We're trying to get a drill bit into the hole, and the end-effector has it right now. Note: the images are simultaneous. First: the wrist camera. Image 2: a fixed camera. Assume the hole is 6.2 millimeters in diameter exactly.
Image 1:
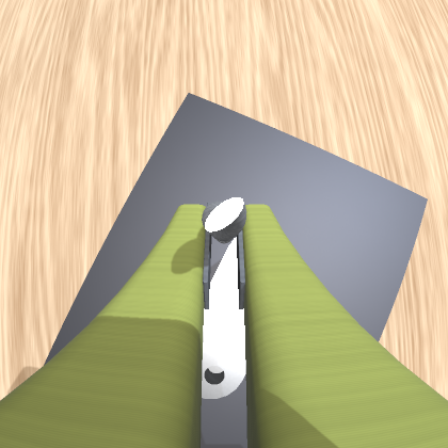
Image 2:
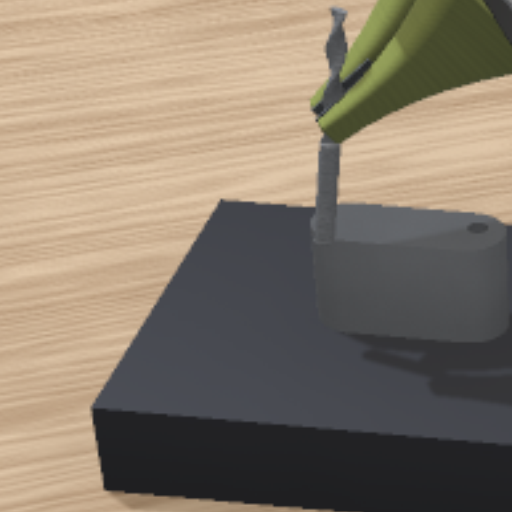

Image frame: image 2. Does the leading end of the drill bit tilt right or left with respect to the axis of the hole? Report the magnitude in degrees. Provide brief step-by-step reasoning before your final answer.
Leading end at (324, 242)
50 mm back along its center line: (334, 83)
If it were straight, that would be at (309, 86)
The difference has a component of 24.0 px right
At about 3.72 px/mm, that's 24.0 / 3.72 = 6.5 mm
Its back end leans asin(6.5 / 50) = 7° that way, so its leading end points left
=> Left, 7 degrees

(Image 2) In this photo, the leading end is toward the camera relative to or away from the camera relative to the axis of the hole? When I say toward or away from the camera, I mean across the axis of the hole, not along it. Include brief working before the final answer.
Image 2: leading end at (324, 242), hole at (477, 227)
Image 1: leading end at (224, 234), hole at (214, 375)
Let g be the gap along the axis, d the offset away from image 2's camera, and s the offset to the right in image 2
s ≈ -44.1 mm
In image 2 it looks -3.0 mm out along the axis: 0.86 g + 0.5 d + 0.02 s = -3.0
In image 1 it looks -5.8 mm across the axis (right is positive): 1.0 d + 0.02 s = -5.8
Solving: g = 0.4 mm, d = -4.9 mm
=> Toward

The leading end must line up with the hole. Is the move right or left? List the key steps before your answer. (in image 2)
Leading end at (324, 242), hole at (477, 227)
Gap along the axis ≈ 0.5 mm
Pushed straight in, it lands at (324, 244)
Its miss has a component of 154.3 px left
Scale that way ≈ 3.5 px/mm
Offset = 154.3 / 3.5 = 44.1 mm
=> Right

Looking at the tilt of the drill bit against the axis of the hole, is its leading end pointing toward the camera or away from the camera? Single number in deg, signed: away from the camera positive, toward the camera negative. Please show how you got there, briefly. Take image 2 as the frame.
If it were straight, the drill bit would be seen about 60° from end-on
It's seen about 62° from end-on
Its back end leans 62 - 60 = 2° away from the camera, so its leading end points toward the camera
=> -2
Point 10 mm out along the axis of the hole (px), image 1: (212, 382)
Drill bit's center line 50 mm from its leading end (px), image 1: (224, 224)
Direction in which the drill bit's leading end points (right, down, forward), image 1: [0.00, 0.17, 0.98]
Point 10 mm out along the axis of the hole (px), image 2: (476, 198)
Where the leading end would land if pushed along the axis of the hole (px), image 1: (224, 234)

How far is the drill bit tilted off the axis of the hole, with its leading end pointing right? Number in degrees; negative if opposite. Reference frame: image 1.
-1
